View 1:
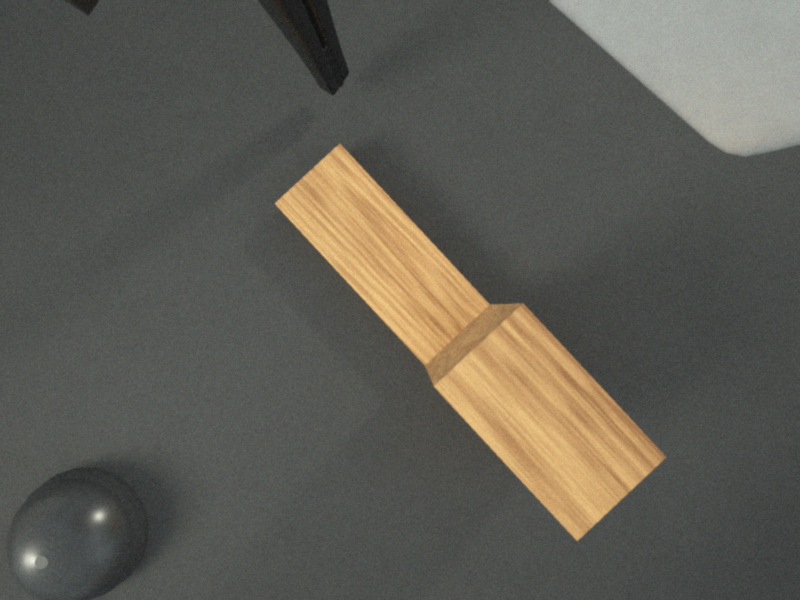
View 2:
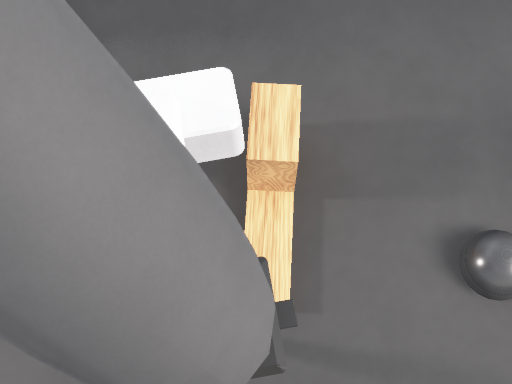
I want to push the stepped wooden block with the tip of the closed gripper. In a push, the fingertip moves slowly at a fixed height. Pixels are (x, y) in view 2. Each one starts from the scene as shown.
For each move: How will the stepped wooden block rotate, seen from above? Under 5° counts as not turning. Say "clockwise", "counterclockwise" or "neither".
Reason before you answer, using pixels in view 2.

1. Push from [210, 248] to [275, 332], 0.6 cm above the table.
Center of mass: [272, 166]
Looking along the push, its line passes 6.8 cm right of the center of mass.
Pushing on the right turns it counterclockwise.
Answer: counterclockwise

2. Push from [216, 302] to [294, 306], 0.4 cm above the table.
Center of mass: [272, 166]
Looking along the push, its line passes 9.5 cm right of the center of mass.
Pushing on the right turns it counterclockwise.
Answer: counterclockwise

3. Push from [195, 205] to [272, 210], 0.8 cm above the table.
Center of mass: [272, 166]
Looking along the push, its line passes 2.6 cm right of the center of mass.
Pushing on the right turns it counterclockwise.
Answer: counterclockwise
